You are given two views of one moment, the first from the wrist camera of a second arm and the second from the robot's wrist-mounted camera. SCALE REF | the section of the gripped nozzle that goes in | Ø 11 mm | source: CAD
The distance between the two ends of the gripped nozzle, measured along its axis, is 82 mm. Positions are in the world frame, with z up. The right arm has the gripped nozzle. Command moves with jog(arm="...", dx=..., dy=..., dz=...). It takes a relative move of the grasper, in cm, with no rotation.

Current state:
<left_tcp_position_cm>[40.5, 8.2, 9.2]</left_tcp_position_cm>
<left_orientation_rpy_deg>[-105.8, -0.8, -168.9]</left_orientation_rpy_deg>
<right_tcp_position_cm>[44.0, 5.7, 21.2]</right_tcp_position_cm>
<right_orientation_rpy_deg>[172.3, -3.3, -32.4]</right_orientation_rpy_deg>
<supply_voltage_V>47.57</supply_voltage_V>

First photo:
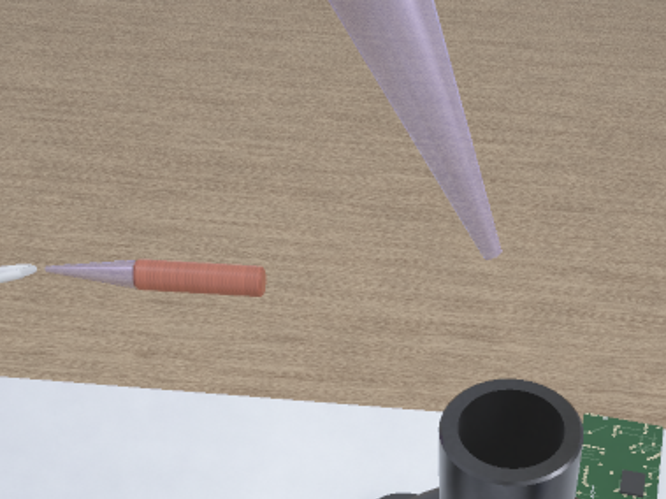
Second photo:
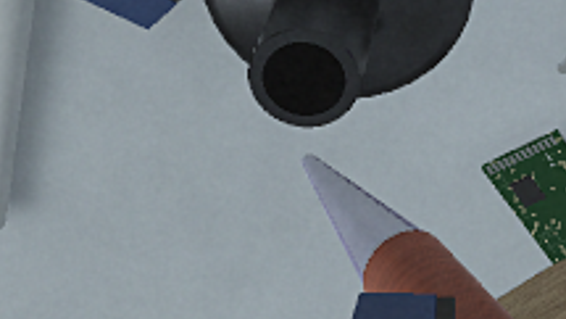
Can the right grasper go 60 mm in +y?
jog(arm="right", dx=0.0, dy=6.0, dz=0.0)
